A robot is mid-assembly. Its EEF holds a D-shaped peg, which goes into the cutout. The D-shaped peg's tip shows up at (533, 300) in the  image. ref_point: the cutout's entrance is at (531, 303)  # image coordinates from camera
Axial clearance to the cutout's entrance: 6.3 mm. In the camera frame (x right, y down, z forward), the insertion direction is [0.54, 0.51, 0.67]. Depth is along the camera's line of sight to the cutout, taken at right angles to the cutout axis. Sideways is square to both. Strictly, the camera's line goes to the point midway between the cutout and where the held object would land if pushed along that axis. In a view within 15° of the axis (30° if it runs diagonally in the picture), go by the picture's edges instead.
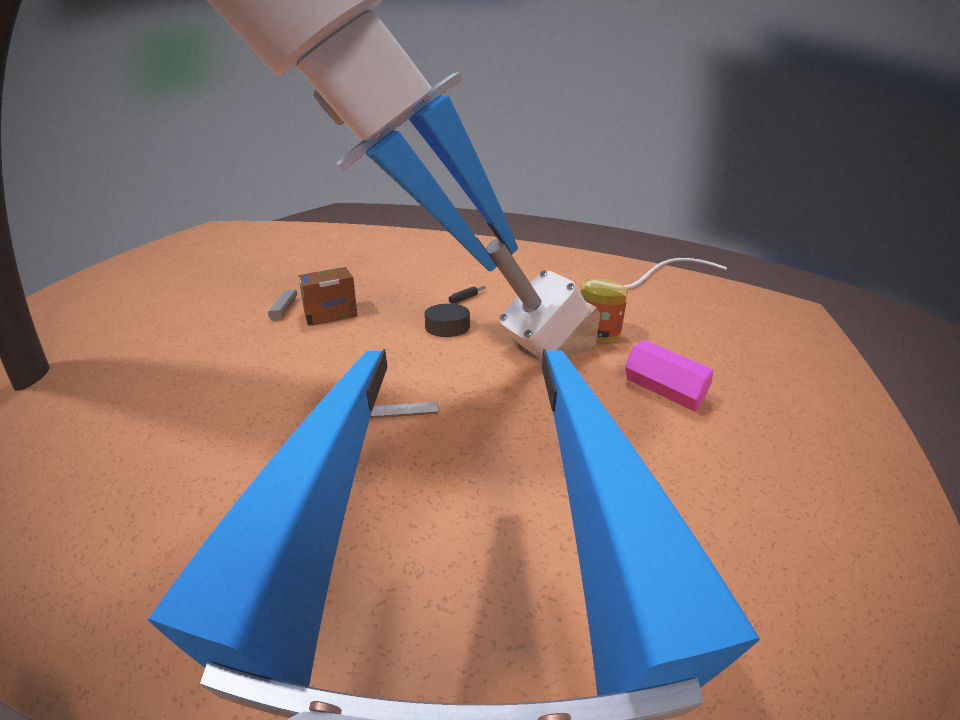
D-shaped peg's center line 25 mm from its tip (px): (519, 280)
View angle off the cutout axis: 49°
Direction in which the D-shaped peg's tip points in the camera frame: [0.51, 0.54, 0.68]
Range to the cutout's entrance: 34.7 cm
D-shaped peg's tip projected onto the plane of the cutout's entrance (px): (536, 305)
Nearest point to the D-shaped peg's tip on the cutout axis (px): (527, 298)

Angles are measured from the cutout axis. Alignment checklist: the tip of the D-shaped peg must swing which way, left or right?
right

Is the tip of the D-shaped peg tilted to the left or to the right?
The tip is tilted to the left.

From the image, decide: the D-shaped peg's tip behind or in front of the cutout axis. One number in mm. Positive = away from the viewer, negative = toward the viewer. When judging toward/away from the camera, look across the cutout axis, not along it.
-6

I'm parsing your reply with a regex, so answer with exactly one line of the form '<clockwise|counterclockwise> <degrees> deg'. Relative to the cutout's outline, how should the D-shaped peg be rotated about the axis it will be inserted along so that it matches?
counterclockwise 8 deg

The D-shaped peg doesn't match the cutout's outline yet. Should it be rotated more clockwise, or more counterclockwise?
It should be rotated more counterclockwise.
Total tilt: 2°
